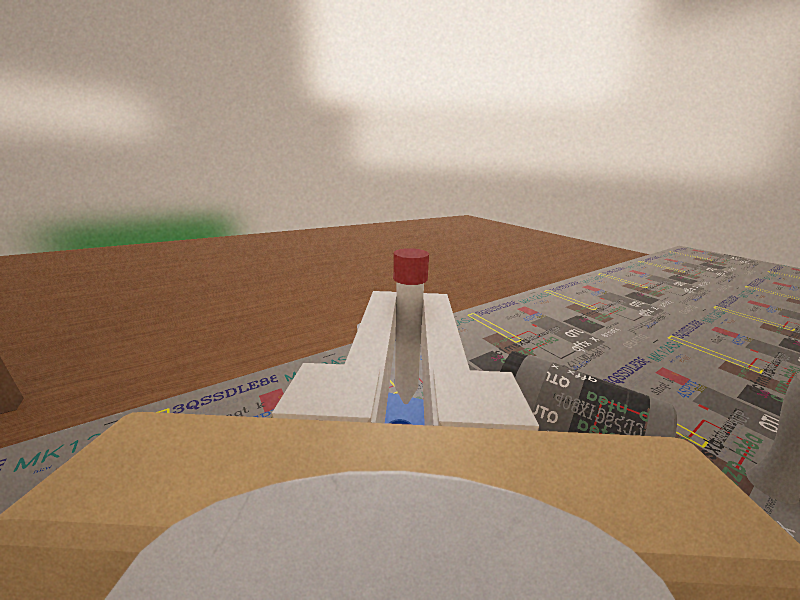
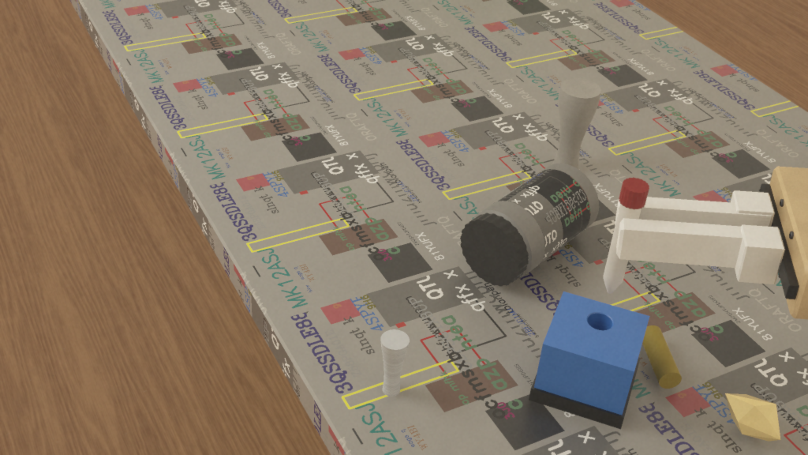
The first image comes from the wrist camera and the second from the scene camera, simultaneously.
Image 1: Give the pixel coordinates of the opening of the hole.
(399, 430)
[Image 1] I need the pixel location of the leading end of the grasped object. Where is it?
(405, 402)
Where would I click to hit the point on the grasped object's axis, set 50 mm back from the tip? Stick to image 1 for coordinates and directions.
(408, 325)
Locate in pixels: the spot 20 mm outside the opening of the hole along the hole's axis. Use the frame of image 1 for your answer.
(400, 404)
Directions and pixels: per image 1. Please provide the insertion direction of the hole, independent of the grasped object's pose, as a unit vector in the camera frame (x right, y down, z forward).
[-0.03, 0.92, 0.40]
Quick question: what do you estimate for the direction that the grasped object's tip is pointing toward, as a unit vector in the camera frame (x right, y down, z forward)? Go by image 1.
[-0.03, 0.92, 0.40]
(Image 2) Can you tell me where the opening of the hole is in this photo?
(600, 321)
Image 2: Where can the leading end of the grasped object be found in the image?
(609, 292)
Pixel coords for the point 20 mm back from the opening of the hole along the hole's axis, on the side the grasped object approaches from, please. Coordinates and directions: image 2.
(605, 299)
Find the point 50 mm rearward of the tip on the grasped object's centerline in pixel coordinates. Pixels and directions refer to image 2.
(624, 233)
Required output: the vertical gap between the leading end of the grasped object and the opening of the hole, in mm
24.2 mm
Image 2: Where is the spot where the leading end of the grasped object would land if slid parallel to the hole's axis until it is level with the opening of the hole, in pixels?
(603, 318)
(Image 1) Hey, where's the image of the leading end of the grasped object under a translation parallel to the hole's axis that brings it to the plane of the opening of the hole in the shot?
(404, 433)
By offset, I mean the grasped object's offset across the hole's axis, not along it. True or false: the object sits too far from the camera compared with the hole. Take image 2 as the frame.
True
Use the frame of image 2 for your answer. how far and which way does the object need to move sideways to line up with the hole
1.6 mm left
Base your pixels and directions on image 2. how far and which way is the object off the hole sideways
1.6 mm right
